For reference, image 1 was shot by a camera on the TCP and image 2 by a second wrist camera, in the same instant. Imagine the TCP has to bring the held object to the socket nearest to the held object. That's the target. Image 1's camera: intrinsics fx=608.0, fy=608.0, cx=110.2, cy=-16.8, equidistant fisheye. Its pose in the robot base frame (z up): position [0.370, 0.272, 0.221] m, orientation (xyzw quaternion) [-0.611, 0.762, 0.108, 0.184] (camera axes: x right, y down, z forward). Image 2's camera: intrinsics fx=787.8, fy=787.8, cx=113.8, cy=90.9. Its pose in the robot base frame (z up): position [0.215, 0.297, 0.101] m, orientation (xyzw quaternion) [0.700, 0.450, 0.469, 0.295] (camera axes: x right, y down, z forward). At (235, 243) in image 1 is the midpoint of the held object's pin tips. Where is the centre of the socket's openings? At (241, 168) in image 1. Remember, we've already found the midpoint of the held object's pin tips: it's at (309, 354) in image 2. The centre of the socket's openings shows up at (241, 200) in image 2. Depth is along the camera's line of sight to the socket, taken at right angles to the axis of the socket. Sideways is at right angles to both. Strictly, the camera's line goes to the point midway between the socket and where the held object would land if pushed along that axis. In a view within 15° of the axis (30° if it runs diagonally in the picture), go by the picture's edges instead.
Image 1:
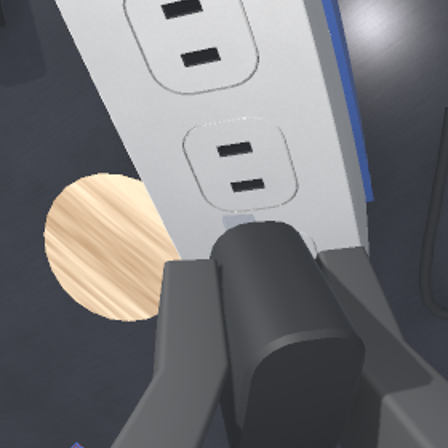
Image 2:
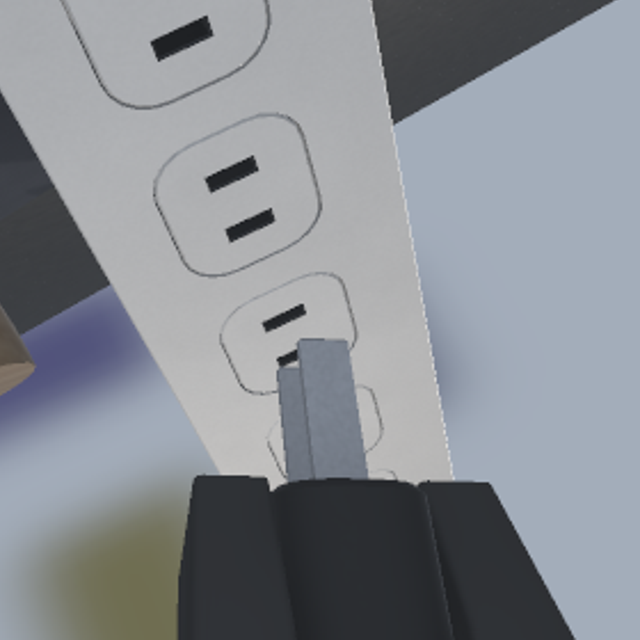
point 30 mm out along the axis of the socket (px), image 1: (226, 262)
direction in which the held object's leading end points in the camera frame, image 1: [0.00, -0.10, 0.99]
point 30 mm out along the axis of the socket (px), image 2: (330, 349)
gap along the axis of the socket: 27.4 mm
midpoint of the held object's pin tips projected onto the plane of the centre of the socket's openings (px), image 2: (233, 219)
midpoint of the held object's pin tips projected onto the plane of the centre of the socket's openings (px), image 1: (247, 157)
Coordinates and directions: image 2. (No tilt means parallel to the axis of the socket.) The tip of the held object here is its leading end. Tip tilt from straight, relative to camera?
13° toward the camera.
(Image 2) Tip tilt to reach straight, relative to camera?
13° away from the camera.
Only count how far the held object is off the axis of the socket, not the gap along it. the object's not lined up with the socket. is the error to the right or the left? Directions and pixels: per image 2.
to the left
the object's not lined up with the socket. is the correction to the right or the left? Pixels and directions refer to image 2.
to the right
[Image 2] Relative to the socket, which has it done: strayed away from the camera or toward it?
away
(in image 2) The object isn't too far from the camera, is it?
Yes, it is.
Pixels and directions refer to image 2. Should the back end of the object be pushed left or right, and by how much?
Right, 23°
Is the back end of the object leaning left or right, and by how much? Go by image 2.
Left, 23°
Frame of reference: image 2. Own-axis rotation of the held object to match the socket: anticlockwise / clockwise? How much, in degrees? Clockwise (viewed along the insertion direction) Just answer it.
20 deg anticlockwise
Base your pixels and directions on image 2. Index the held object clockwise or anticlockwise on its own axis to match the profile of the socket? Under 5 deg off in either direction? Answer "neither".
anticlockwise
